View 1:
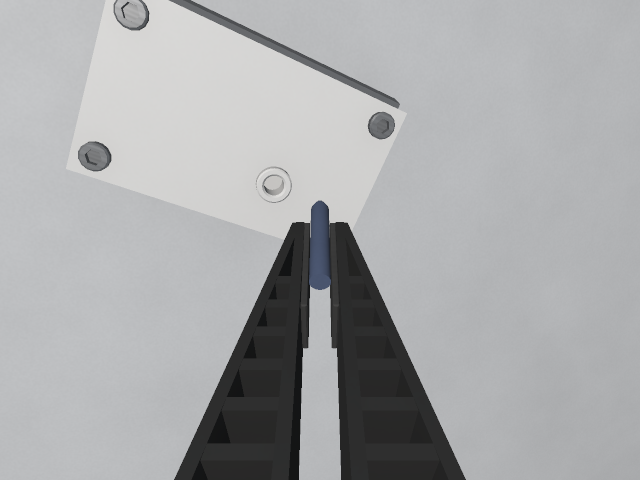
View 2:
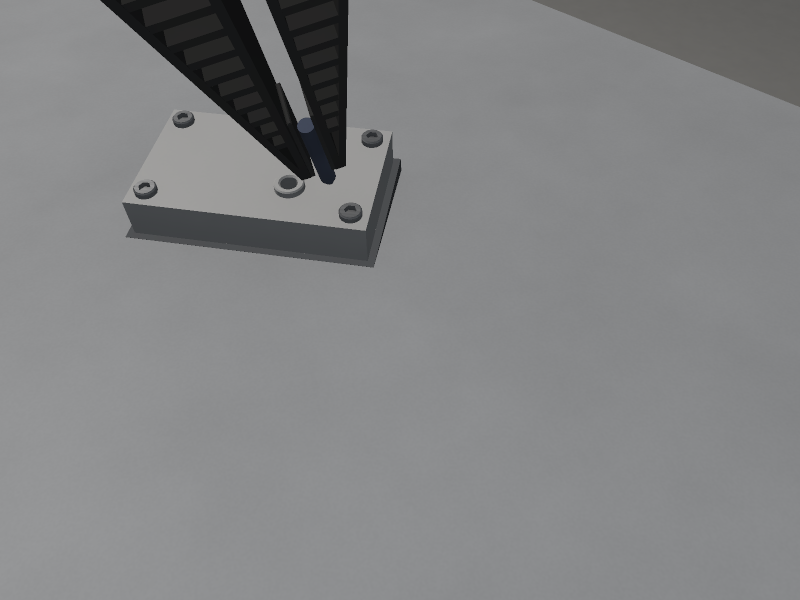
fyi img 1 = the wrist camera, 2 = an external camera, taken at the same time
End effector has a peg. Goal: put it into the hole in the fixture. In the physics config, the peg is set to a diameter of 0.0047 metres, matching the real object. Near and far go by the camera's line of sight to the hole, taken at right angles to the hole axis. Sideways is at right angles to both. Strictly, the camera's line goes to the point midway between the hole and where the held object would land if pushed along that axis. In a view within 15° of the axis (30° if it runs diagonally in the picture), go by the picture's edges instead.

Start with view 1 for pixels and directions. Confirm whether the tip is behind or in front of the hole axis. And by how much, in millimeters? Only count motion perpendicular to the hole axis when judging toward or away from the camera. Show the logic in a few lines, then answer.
View 1: tip at (320, 203), hole at (274, 186)
View 2: tip at (329, 181), hole at (288, 182)
Let g be the gap along the axis, d the offset away from view 1's camera, and s the offset to the right in view 1
s ≈ 8.7 mm
In view 1 it looks 8.1 mm out along the axis: 0.28 g + 0.95 d - 0.14 s = 8.1
In view 2 it looks -1.7 mm out along the axis: 0.74 g - 0.61 d + 0.29 s = -1.7
Solving: g = 1.9 mm, d = 9.2 mm
Answer: behind, 9.2 mm
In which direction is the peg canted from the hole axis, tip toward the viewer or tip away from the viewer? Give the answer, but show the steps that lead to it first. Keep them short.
Tip at (320, 203)
20 mm back along its center line: (320, 252)
If it were straight, that would be at (336, 231)
The difference has a component of 14.0 px away from the viewer
At about 3.99 px/mm, that's 14.0 / 3.99 = 3.5 mm
Its rear end leans asin(3.5 / 20) = 10° that way, so its tip points toward the viewer
Answer: toward
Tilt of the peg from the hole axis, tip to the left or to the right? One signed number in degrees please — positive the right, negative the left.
+16
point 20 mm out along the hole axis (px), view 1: (282, 210)
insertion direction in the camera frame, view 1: [-0.19, -0.38, 0.90]
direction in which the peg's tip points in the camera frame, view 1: [0.00, -0.62, 0.78]
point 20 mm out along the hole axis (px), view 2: (279, 128)
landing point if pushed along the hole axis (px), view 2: (330, 186)
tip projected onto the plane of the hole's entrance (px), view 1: (318, 201)
